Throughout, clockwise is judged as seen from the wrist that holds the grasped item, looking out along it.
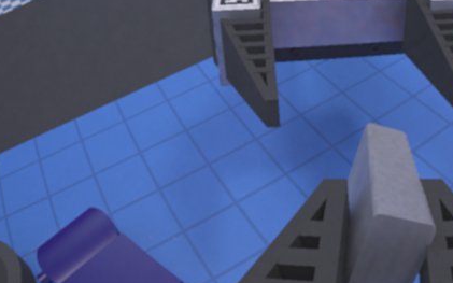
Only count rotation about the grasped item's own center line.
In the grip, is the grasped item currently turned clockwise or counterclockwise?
Clockwise
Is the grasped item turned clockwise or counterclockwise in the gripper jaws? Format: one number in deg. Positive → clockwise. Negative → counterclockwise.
17.7
